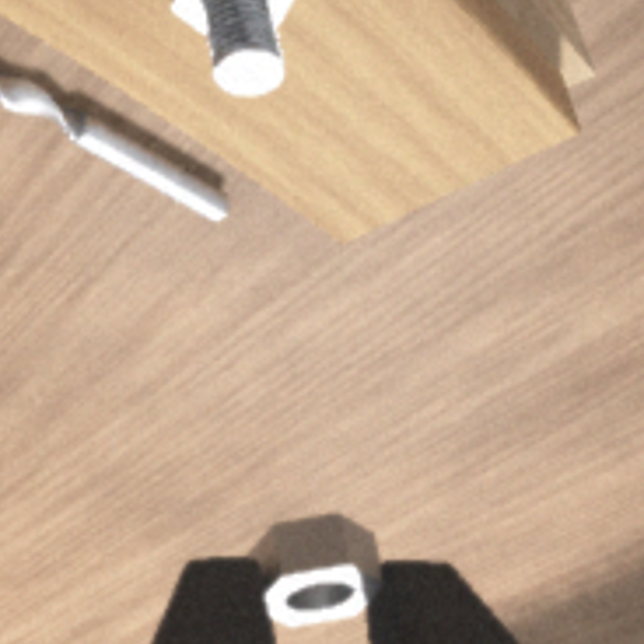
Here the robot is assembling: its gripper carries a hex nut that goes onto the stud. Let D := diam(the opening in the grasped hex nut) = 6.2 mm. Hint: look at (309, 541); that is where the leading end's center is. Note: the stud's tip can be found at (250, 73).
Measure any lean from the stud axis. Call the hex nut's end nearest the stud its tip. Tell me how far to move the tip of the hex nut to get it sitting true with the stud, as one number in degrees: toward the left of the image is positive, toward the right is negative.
-4°
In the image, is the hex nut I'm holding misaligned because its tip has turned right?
No
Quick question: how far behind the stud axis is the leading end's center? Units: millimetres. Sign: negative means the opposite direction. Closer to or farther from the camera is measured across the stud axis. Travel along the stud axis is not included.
+19.5
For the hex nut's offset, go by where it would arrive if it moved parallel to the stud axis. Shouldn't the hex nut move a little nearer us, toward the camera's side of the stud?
Yes
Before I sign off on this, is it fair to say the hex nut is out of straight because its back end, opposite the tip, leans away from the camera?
No
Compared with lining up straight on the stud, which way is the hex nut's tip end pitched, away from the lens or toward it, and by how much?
Away from the lens, 3°
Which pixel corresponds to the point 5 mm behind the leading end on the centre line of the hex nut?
(319, 595)
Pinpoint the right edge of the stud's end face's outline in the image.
(284, 69)
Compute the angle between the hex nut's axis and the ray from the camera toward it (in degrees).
64
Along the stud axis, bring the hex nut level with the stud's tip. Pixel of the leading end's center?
(263, 210)
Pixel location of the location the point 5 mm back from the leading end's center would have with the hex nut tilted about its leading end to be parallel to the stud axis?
(315, 597)
